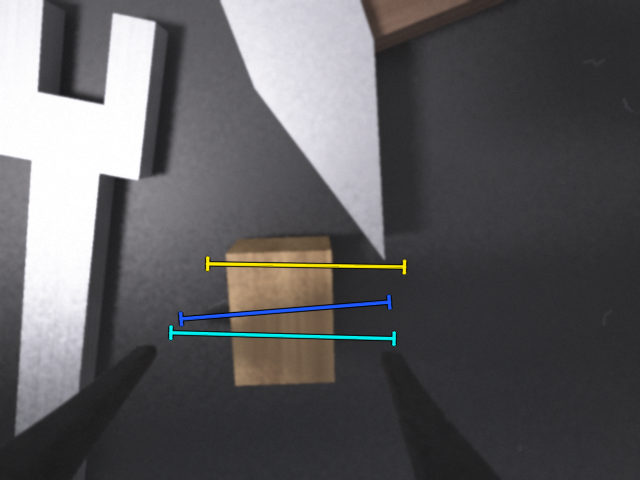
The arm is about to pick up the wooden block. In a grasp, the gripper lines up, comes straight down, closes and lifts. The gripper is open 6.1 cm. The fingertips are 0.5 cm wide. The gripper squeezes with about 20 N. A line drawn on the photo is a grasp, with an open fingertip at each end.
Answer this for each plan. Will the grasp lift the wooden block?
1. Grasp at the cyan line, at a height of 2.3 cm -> No
